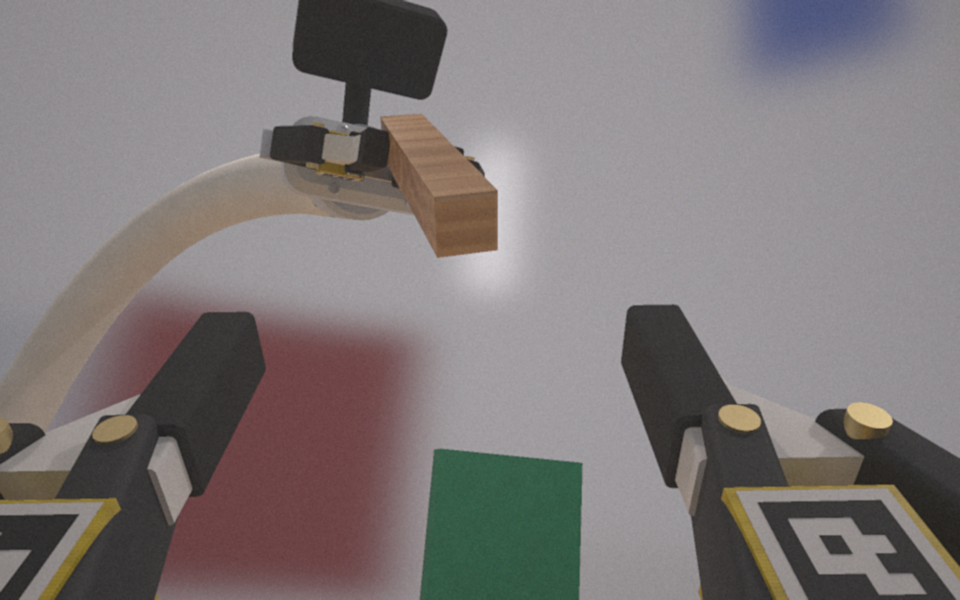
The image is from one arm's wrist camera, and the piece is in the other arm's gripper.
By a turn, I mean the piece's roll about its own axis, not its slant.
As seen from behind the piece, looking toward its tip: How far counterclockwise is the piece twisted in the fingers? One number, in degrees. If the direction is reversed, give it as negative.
-17.1

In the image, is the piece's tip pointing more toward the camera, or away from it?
Toward
